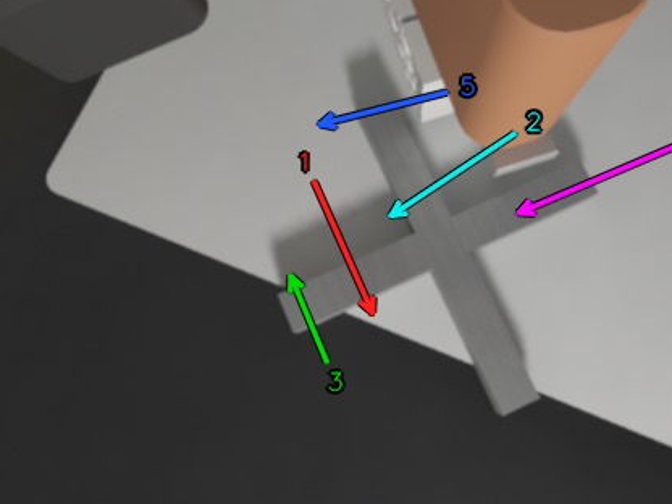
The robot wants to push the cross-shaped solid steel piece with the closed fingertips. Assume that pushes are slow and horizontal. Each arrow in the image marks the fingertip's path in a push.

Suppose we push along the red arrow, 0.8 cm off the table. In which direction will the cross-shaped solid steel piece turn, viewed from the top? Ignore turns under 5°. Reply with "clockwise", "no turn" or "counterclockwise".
counterclockwise
